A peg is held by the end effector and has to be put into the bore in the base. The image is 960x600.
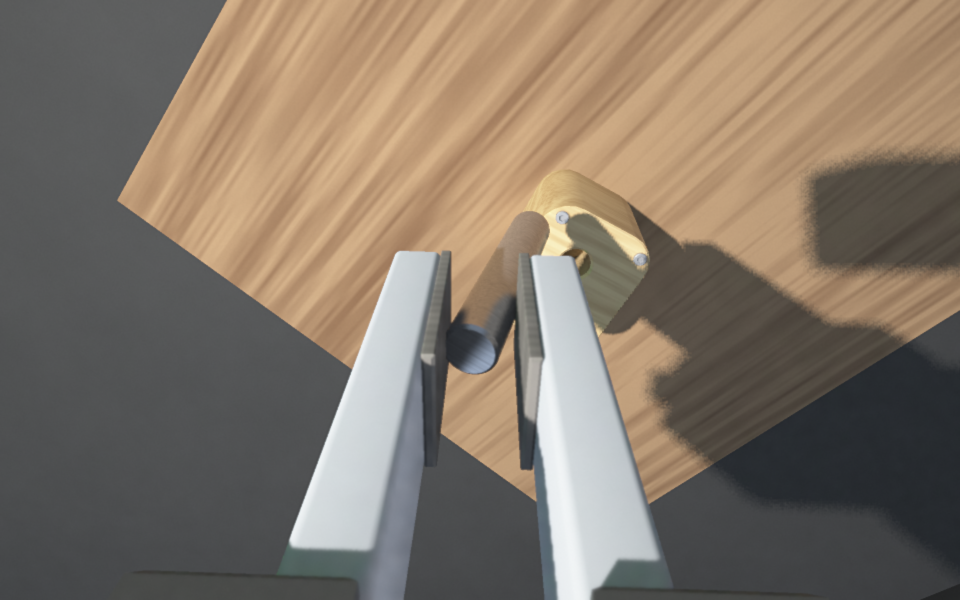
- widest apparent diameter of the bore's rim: 32 px
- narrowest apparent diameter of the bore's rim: 28 px

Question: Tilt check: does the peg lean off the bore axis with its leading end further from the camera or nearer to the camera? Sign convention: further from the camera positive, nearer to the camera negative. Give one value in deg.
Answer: 1.4
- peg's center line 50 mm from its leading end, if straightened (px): [526, 325]
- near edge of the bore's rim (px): [574, 249]
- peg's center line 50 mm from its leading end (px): [484, 320]
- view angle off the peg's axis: 22.6°
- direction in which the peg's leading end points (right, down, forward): [0.25, -0.46, 0.85]

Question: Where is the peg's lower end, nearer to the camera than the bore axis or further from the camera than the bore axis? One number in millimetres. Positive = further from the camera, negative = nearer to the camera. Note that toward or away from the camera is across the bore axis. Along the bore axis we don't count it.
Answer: -27.4

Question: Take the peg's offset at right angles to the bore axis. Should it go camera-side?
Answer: No.

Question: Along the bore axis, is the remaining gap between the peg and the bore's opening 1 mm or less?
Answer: no
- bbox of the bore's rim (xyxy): [559, 250, 590, 278]
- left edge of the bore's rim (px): [559, 265]
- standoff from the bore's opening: 35.0 mm
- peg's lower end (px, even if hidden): [530, 228]

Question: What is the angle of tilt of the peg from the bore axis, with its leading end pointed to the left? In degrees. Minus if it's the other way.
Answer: -8.9

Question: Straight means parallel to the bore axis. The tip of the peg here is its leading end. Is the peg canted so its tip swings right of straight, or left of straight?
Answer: Right

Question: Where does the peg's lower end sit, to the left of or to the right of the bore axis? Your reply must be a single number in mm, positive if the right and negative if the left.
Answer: -12.5

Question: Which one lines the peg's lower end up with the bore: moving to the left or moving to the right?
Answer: right
